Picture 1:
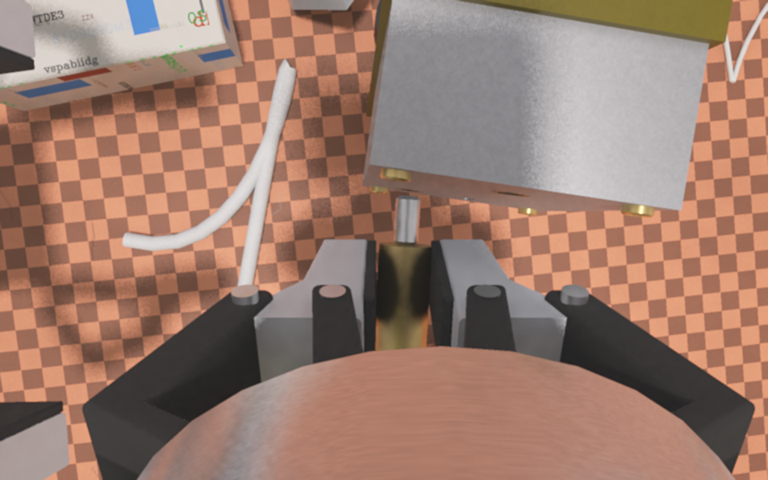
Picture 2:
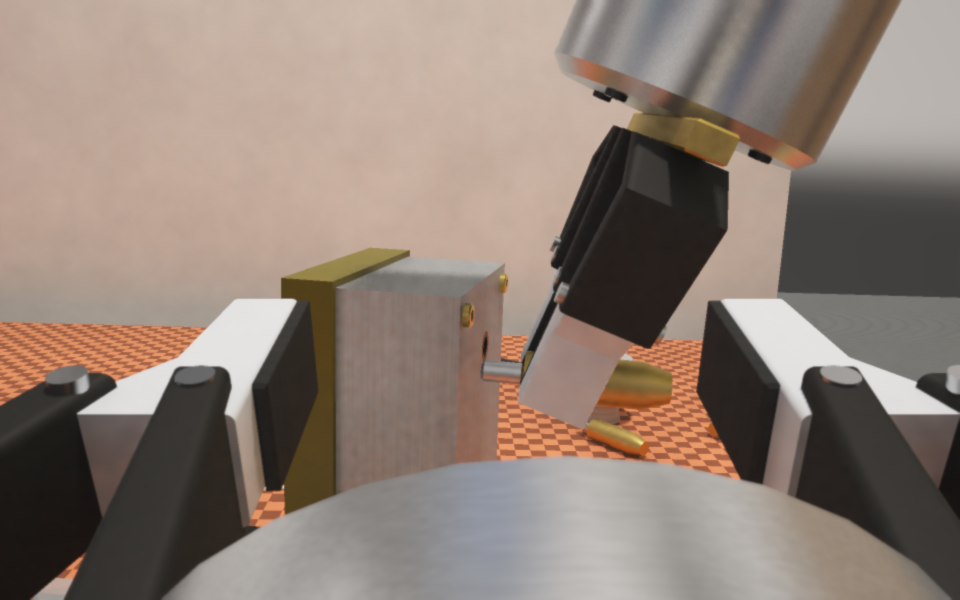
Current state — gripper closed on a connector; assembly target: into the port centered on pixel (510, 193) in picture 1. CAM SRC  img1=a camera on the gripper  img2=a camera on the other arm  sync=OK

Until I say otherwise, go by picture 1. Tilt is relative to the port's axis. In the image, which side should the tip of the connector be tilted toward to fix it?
Right
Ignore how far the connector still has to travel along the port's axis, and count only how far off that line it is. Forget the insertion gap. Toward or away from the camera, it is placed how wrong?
Too much toward the camera
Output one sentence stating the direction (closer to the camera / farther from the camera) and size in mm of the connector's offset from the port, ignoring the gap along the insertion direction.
The connector is 4.2 mm closer to the camera.
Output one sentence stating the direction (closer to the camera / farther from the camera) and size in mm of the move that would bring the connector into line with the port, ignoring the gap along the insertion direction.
Move it 4.2 mm farther from the camera.
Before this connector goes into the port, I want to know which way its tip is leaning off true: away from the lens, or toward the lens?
Toward the lens
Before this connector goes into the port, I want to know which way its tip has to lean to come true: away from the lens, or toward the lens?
Away from the lens
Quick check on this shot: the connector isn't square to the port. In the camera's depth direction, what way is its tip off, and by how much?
Toward the camera, 2.6°
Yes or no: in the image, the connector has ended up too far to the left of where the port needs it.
Yes
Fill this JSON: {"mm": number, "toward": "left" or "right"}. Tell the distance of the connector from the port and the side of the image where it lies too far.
{"mm": 22.5, "toward": "left"}
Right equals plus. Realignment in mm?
22.5 mm
